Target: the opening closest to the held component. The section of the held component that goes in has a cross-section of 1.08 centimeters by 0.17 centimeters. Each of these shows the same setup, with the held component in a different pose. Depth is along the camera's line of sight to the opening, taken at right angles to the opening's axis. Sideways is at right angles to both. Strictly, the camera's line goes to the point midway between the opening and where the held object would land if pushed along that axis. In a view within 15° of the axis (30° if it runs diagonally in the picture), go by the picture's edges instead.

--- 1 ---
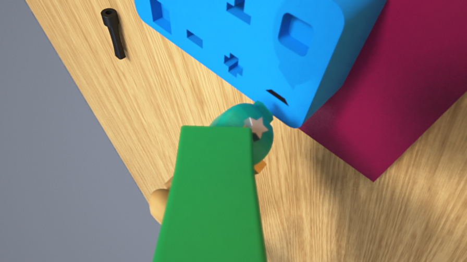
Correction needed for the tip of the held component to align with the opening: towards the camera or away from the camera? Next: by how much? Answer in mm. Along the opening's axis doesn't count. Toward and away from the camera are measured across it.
1.9 mm away
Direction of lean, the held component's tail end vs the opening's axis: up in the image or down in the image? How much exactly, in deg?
5° down
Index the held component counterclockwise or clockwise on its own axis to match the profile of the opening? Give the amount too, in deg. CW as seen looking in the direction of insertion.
30° counterclockwise
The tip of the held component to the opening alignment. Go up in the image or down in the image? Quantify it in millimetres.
1.3 mm up
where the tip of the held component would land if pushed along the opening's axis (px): (281, 96)
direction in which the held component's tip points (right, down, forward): [0.61, -0.62, 0.49]
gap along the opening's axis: 10.3 mm

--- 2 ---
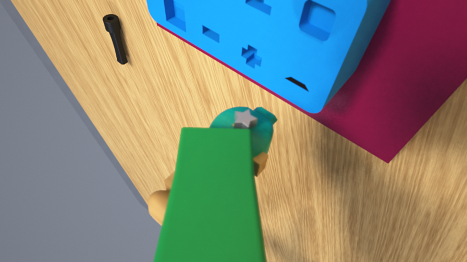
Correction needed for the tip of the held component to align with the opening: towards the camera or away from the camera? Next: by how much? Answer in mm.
0.0 mm
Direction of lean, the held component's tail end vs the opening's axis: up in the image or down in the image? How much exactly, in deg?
0°
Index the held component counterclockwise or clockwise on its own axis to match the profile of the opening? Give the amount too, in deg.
0°
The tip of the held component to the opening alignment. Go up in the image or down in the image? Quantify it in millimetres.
0.0 mm
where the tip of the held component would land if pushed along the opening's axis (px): (297, 82)
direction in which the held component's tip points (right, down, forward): [0.63, -0.60, 0.49]
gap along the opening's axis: 23.4 mm

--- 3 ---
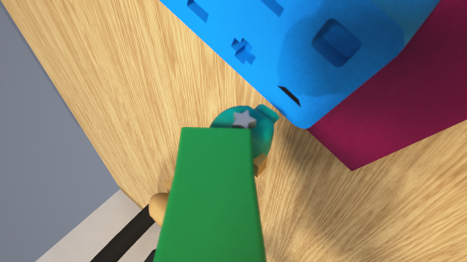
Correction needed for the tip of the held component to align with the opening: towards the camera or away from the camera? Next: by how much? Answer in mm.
6.2 mm towards
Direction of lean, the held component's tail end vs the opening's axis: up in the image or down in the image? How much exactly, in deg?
0°
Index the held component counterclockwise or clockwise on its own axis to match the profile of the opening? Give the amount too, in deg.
18° clockwise
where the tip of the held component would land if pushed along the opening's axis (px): (280, 98)
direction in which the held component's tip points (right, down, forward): [0.65, -0.64, 0.40]
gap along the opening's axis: 7.9 mm
